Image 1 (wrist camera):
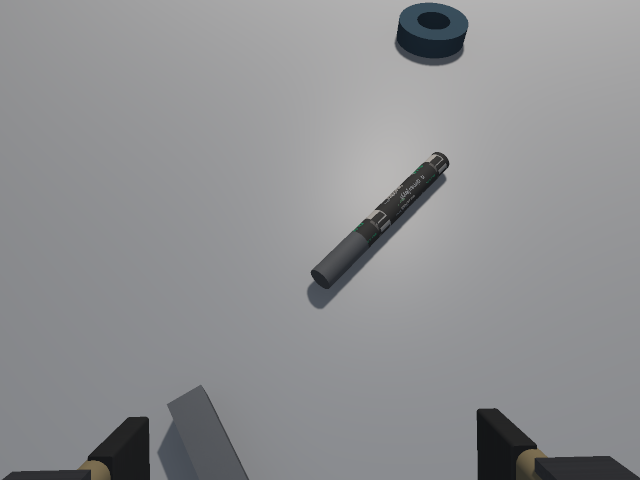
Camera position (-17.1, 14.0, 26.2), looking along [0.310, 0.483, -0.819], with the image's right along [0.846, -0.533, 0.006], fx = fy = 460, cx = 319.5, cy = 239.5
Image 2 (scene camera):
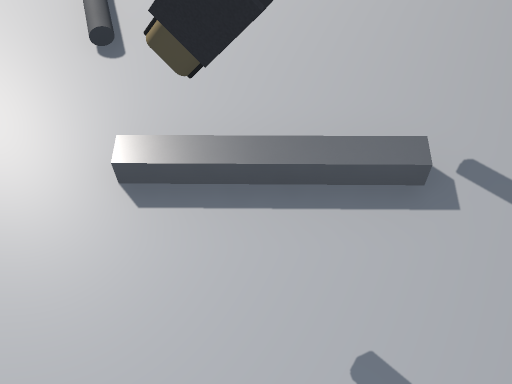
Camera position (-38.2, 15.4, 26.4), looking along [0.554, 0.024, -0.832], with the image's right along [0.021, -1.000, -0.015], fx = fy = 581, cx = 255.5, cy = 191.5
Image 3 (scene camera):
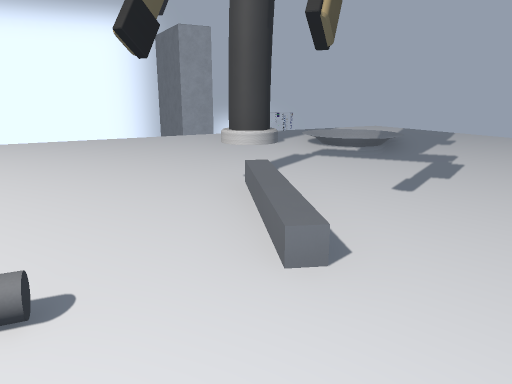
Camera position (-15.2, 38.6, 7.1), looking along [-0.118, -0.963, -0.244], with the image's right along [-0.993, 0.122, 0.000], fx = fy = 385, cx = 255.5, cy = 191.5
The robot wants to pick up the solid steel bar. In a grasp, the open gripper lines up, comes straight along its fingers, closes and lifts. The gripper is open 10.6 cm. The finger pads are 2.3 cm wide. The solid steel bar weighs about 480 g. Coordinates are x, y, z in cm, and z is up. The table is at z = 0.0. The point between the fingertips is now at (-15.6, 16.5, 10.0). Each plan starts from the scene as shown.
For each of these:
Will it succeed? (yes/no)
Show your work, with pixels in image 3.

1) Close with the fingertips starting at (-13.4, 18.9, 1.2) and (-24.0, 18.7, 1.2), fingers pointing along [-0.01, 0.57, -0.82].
Open fingertips: (176, 211) and (368, 203)
Their height above the table: 1.2 cm
Way in: clear.
The fingers overlap it by 1.6 cm from their tips.
Width at the pads: 2.0 cm
Once gripped, the pads press on it head-on.
Weight: about 480 g
Center of mass: (273, 196)
The pads can hold that.
Answer: yes

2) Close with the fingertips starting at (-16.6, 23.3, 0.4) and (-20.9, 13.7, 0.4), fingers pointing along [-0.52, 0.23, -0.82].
Open fingertips: (245, 257) and (295, 196)
Their height above the table: 0.4 cm
Way in: a finger hits the solid steel bar at (260, 173).
Answer: no

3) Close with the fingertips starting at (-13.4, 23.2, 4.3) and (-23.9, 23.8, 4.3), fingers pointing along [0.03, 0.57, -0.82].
Open fingertips: (163, 169) and (422, 165)
Their height above the table: 4.3 cm
Way in: clear.
Between the pads: nothing. They close 2.1 cm short of it.
Answer: no

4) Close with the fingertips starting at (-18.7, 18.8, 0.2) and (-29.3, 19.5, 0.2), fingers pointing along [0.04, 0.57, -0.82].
Open fingertips: (276, 224) and (463, 221)
Their height above the table: 0.2 cm
Way in: a finger hits the solid steel bar at (270, 185).
Answer: no

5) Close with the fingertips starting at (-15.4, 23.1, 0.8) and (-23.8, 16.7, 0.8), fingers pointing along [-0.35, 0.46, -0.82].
Open fingertips: (217, 246) and (353, 200)
Their height above the table: 0.8 cm
Way in: clear.
The fingers overlap it by 2.1 cm from their tips.
Width at the pads: 4.6 cm
Once gripped, the pads press on it head-on.
Weight: about 480 g
Center of mass: (273, 196)
The pads can hold that.
Answer: yes

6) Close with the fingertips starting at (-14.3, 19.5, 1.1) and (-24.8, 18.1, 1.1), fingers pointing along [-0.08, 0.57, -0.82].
Open fingertips: (193, 215) and (377, 201)
Their height above the table: 1.1 cm
Way in: clear.
The fingers overlap it by 1.7 cm from their tips.
Width at the pads: 2.2 cm
Once gripped, the pads press on it head-on.
Weight: about 480 g
Center of mass: (273, 196)
The pads can hold that.
Answer: yes
